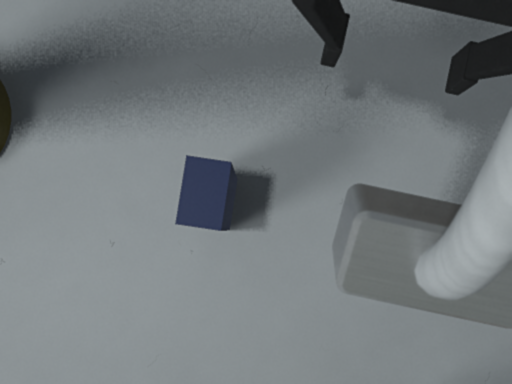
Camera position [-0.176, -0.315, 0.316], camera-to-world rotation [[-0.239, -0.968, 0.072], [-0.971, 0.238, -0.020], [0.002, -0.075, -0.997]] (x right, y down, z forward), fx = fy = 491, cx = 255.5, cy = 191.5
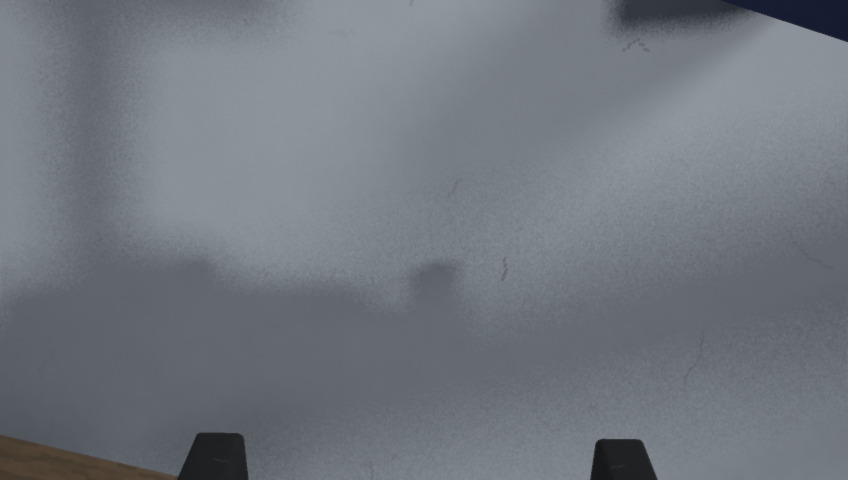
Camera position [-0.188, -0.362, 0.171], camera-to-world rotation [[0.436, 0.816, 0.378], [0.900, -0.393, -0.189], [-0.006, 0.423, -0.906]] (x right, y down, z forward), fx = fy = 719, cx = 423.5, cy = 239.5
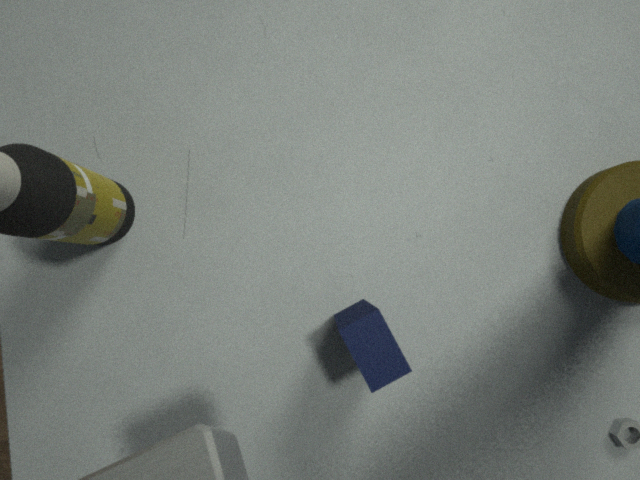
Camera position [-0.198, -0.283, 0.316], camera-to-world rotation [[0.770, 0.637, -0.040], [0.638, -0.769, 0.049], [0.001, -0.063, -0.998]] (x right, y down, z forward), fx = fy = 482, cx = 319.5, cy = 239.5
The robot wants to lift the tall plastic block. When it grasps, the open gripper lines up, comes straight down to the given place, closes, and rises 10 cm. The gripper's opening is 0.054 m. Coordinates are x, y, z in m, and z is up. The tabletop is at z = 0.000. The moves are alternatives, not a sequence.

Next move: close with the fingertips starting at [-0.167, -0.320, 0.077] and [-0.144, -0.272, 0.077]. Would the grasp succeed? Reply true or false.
true

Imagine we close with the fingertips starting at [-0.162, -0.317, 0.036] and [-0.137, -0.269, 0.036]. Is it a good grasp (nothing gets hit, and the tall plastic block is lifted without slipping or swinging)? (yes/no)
yes

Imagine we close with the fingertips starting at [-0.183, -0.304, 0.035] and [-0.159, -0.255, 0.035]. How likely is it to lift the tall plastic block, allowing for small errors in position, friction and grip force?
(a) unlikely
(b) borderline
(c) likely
b

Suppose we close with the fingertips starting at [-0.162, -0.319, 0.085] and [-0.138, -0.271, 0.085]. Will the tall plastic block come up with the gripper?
No.

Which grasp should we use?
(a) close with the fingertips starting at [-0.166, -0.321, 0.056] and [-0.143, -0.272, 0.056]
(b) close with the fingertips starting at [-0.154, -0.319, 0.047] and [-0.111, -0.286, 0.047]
(a)

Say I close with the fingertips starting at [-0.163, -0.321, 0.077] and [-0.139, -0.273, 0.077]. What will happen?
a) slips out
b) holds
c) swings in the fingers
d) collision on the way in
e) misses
b

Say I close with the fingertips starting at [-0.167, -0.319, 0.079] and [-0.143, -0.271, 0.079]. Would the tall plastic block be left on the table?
No.

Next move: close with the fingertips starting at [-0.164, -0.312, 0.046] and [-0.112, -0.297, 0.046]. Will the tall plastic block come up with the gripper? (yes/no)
no

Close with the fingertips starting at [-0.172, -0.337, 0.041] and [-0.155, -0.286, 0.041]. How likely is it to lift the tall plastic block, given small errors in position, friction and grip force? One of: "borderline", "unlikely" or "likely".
unlikely

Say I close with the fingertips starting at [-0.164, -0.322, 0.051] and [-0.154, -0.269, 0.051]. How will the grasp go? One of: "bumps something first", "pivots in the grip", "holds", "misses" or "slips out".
holds
